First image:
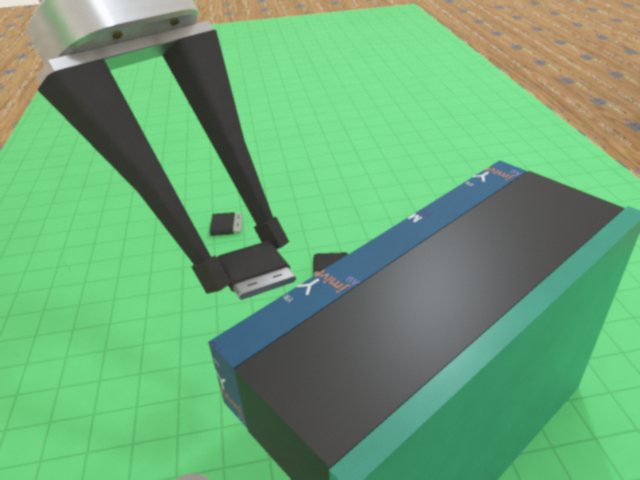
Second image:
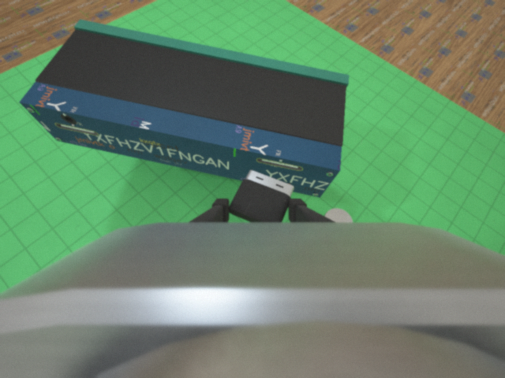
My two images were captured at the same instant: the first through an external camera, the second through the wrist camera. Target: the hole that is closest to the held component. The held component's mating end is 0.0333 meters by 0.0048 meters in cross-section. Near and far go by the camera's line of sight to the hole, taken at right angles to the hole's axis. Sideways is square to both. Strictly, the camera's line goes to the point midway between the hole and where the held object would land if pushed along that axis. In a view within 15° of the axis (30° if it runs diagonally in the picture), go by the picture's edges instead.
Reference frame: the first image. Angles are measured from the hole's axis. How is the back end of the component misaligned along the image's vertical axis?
Tilted up
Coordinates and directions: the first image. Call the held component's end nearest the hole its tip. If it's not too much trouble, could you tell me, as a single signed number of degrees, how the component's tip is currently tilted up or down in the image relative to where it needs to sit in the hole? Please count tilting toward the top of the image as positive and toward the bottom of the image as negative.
-10.7°
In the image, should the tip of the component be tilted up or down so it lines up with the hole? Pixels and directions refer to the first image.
up
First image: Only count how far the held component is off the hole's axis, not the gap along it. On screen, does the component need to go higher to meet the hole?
No
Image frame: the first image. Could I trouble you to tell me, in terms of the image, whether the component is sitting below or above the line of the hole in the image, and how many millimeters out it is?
Above, 4.6 mm
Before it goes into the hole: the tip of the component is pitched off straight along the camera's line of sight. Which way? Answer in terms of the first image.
Toward the lens
